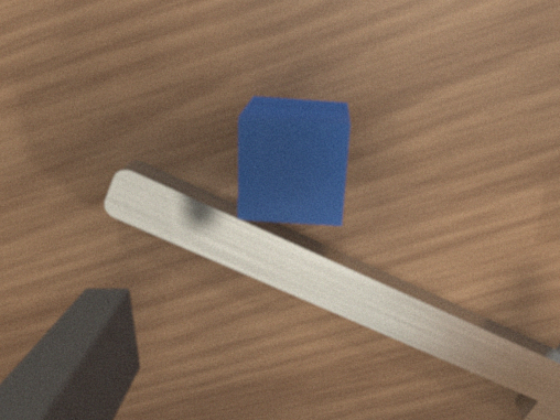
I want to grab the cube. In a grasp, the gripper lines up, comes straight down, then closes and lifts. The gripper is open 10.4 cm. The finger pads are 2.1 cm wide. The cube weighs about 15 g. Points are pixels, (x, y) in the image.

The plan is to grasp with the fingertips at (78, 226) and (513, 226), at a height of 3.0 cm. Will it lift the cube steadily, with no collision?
No
